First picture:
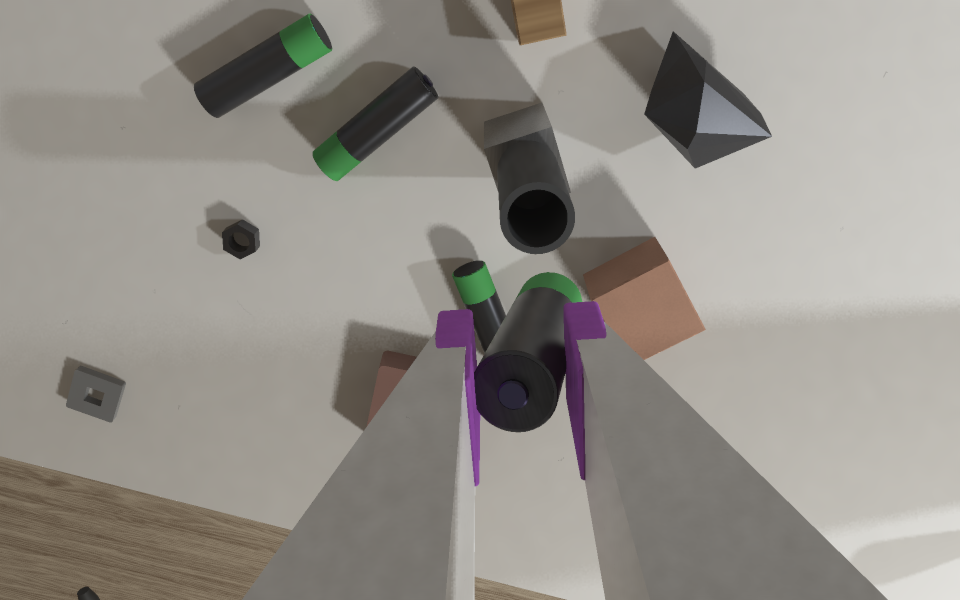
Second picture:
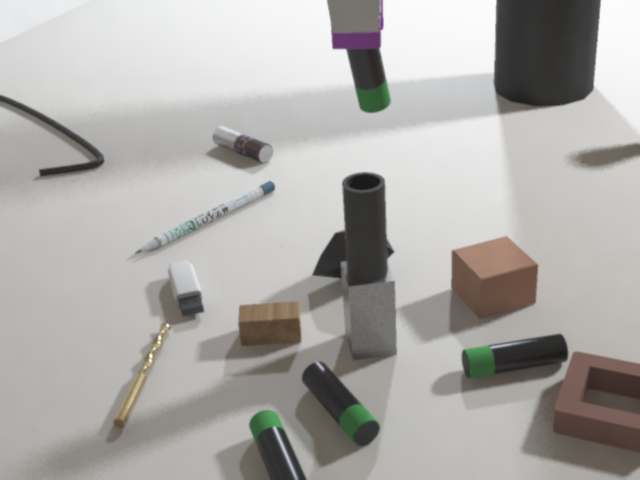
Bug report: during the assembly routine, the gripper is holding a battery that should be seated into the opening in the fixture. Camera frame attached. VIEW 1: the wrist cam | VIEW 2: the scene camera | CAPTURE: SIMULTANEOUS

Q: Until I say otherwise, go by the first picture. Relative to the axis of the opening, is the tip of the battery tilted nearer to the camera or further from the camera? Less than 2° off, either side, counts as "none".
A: Further

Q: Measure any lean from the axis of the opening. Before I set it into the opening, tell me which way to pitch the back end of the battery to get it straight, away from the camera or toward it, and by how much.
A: Away from the camera by 10°

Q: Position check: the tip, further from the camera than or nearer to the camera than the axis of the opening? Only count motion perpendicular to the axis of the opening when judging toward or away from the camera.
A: Further

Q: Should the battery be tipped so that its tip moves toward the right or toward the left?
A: Its tip should move toward the left.

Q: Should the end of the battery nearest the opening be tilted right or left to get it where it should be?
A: left
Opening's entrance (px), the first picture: [537, 218]
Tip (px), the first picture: [550, 302]
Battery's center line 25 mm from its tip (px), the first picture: [534, 340]
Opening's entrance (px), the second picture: [363, 182]
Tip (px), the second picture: [375, 104]
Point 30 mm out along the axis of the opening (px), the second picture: [361, 123]
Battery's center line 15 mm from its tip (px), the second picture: [369, 75]
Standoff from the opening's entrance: 39.1 mm
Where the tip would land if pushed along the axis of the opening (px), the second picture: [377, 181]
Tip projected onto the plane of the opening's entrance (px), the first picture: [538, 242]

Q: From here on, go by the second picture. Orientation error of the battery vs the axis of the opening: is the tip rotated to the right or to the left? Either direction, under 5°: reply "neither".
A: Right

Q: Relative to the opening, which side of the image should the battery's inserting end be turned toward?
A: Left

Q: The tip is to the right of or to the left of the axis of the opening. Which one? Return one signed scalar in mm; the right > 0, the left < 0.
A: 6.7

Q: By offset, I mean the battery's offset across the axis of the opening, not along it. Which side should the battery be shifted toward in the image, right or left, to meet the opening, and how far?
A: Left, 6.7 mm
